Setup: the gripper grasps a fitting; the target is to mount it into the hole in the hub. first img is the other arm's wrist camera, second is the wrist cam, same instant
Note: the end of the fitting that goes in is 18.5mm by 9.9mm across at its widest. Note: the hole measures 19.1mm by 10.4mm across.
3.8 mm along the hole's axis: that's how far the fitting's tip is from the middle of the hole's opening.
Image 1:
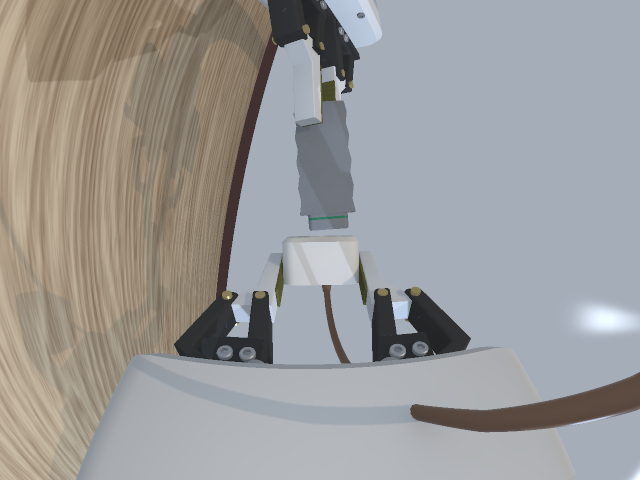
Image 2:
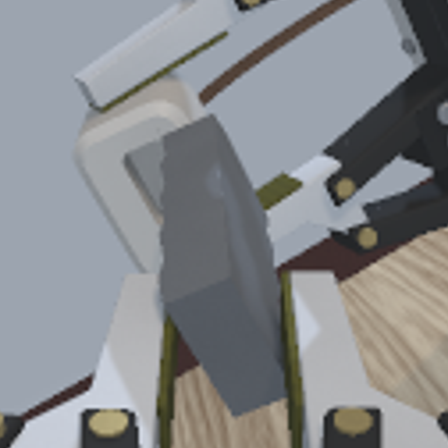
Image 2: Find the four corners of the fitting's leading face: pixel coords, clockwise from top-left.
[174, 135], [216, 116], [253, 187], [212, 205]
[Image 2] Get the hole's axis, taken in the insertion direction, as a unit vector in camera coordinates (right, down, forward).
[-0.01, -0.46, 0.89]
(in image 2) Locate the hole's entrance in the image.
[161, 184]
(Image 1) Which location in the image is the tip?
[328, 229]
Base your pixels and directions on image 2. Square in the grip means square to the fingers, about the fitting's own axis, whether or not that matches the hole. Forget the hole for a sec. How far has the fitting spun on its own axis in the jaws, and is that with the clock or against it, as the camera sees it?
24 degrees against the clock
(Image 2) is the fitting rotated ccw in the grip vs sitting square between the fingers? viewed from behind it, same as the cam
yes
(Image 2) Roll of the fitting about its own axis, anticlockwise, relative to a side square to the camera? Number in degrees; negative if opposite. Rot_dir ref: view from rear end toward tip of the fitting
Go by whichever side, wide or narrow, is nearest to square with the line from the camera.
21
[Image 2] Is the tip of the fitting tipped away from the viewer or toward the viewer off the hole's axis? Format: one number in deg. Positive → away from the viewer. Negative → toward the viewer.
-2
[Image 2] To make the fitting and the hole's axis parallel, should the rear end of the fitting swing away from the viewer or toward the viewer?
toward
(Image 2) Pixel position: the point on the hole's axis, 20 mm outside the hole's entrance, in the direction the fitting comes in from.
[155, 229]
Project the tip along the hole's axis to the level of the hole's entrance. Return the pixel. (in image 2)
[214, 154]
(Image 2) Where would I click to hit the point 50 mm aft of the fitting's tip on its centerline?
[227, 302]
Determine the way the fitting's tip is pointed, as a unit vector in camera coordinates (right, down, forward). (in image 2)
[-0.06, -0.49, 0.87]
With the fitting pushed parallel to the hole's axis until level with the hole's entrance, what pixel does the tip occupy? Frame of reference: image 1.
[329, 237]
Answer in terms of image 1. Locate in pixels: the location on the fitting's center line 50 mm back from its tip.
[321, 128]
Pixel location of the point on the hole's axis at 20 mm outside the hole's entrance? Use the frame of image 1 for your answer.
[325, 198]
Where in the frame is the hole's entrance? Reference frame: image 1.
[325, 236]
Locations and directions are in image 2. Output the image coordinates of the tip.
[214, 162]
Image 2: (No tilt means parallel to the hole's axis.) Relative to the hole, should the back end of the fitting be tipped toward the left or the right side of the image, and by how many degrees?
Toward the left side, 3 degrees
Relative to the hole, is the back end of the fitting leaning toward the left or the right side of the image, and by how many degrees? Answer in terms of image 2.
Toward the right side, 3 degrees
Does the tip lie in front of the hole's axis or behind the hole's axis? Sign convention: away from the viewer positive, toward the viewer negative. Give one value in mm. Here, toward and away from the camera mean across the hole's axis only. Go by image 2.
-8
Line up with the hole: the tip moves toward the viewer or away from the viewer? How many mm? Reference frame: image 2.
away, 8 mm
